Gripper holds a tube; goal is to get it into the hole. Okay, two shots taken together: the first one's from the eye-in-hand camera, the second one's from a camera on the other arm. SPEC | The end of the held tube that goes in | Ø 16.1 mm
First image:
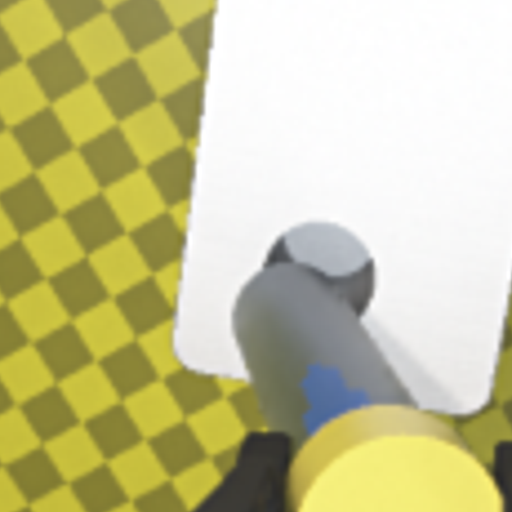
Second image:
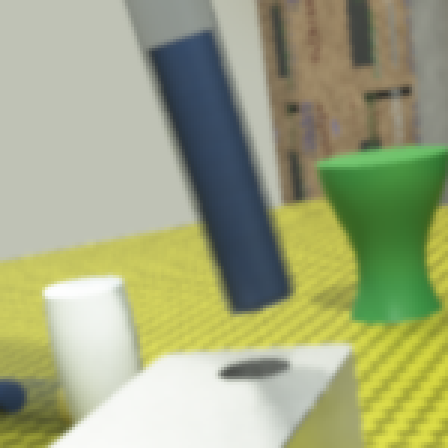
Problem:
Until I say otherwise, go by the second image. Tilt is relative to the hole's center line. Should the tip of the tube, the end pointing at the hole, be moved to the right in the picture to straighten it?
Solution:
No

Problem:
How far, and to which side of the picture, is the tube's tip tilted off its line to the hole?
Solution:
9° to the right
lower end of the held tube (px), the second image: (262, 302)
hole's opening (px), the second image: (253, 369)

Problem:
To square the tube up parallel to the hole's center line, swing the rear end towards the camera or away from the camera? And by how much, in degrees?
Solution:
towards, 1 deg
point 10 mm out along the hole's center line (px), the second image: (247, 325)
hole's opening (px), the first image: (319, 277)
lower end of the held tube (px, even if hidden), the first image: (288, 317)

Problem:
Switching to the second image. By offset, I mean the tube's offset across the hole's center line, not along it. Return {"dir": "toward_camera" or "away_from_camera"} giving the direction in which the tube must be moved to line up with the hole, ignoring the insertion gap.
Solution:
{"dir": "toward_camera"}
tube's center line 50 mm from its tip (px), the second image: (188, 64)

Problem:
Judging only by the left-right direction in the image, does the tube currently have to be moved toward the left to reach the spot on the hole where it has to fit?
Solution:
Yes

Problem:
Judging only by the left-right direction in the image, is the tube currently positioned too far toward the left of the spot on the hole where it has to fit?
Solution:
No
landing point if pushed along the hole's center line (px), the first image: (294, 297)
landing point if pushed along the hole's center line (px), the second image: (271, 364)

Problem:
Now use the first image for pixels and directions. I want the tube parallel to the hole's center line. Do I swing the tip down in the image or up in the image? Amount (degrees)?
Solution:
0 deg
